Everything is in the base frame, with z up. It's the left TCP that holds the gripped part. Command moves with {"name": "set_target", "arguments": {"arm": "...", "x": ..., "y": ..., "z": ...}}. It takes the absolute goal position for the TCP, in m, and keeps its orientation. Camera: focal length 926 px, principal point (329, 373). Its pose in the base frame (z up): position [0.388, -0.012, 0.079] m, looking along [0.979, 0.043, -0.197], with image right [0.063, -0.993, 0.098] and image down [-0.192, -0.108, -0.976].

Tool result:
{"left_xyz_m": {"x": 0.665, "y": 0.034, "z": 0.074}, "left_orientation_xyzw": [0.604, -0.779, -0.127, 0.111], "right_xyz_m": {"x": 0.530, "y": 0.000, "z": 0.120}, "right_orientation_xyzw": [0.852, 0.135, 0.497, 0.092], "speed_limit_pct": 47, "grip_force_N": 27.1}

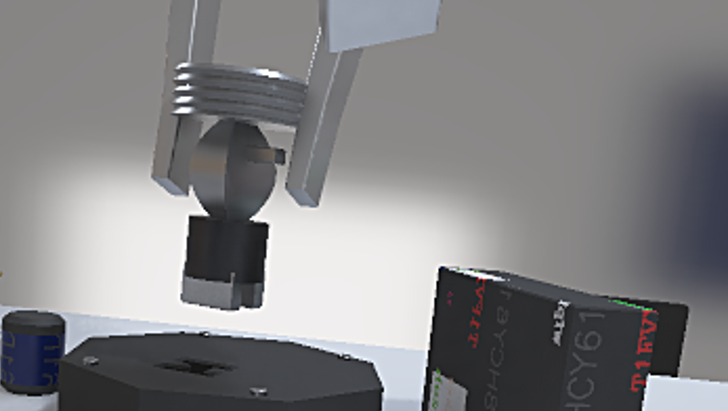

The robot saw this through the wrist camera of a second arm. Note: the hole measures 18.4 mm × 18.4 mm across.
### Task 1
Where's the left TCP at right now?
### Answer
{"x": 0.665, "y": 0.034, "z": 0.074}
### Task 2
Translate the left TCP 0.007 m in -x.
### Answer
{"name": "set_target", "arguments": {"arm": "left", "x": 0.658, "y": 0.034, "z": 0.074}}
